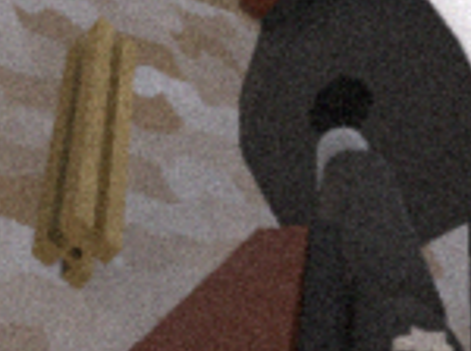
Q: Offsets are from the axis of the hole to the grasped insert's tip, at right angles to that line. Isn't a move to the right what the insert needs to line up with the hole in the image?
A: Yes
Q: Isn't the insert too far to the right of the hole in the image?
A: No
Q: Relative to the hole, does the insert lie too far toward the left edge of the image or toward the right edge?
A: It lies too far toward the left edge.
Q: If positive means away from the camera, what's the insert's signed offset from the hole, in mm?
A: -1.4 mm
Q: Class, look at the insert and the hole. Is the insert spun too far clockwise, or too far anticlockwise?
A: anticlockwise
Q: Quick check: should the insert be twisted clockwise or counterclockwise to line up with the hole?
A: clockwise
